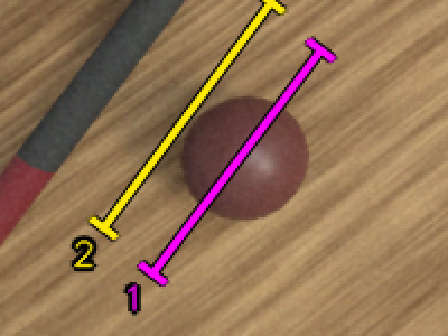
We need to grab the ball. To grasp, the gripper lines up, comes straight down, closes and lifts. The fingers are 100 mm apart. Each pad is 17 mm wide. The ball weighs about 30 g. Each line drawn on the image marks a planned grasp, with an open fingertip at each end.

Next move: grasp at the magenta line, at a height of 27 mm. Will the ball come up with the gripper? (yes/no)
yes
